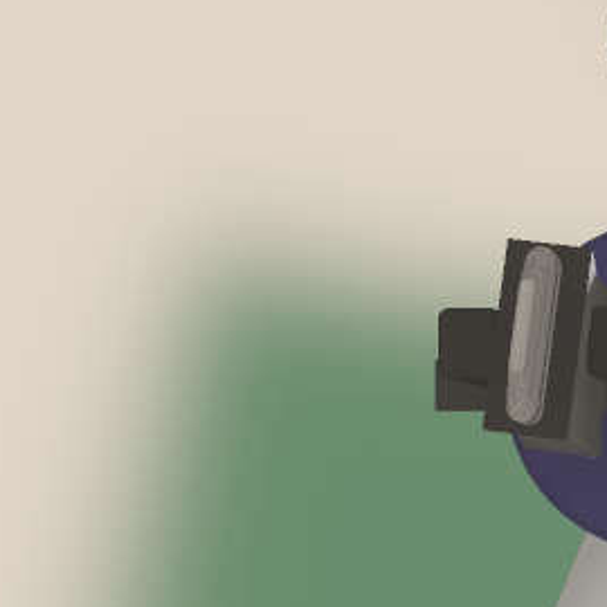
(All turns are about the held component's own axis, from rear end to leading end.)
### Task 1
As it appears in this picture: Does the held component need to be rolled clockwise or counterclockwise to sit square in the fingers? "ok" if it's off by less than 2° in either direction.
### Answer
counterclockwise
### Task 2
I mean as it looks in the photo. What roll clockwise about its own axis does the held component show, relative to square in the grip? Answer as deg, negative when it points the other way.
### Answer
7
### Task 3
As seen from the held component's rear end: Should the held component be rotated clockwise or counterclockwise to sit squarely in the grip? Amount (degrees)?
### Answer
7° clockwise
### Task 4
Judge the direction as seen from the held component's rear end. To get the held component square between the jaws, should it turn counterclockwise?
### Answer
no
